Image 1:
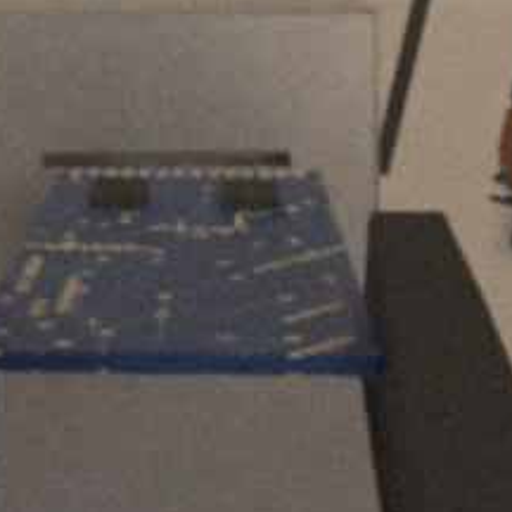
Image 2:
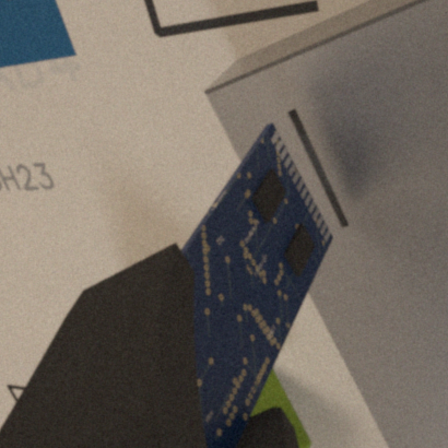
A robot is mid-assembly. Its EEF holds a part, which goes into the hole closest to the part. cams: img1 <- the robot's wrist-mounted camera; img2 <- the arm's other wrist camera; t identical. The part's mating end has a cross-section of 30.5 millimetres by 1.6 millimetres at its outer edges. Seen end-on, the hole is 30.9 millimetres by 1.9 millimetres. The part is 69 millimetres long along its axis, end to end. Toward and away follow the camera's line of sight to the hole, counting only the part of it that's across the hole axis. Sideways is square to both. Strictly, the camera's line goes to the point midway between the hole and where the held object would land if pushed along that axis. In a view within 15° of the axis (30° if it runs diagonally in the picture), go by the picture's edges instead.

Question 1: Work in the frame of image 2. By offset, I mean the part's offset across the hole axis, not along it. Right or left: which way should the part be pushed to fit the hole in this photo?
It should be pushed to the right.
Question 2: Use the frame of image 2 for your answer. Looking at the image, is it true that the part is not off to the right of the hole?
Yes
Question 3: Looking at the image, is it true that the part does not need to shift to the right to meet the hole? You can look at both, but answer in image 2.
No
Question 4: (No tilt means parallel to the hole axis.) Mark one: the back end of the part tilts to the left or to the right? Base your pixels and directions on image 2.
right
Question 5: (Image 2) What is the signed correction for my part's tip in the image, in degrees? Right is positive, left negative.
3°
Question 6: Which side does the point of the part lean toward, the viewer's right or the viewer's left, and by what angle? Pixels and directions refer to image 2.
The viewer's left, 3°
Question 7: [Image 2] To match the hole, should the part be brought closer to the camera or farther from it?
Farther
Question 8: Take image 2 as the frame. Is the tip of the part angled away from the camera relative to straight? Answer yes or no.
no
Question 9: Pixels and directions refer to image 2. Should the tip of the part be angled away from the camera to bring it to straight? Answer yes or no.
yes
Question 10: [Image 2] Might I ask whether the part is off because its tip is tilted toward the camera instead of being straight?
Yes
